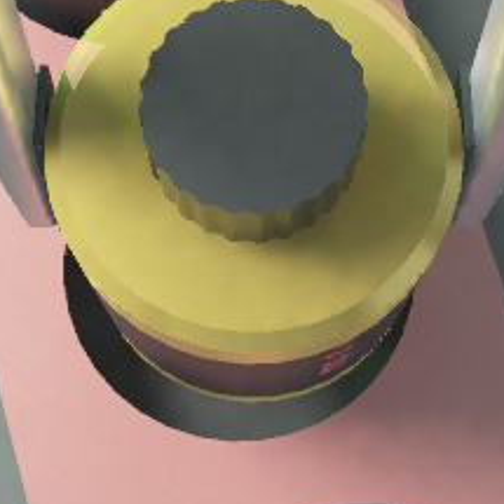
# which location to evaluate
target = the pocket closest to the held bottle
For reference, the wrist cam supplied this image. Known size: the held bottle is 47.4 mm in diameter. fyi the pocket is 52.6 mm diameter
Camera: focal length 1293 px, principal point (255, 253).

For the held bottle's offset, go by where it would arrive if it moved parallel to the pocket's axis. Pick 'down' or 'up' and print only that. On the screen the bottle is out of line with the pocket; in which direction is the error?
up
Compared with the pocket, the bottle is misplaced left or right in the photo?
Right
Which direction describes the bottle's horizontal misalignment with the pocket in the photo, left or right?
Right
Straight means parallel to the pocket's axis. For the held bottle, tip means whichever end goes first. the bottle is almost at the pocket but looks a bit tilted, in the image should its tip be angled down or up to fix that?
its tip should be angled down.
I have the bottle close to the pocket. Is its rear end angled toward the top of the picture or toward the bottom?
Bottom
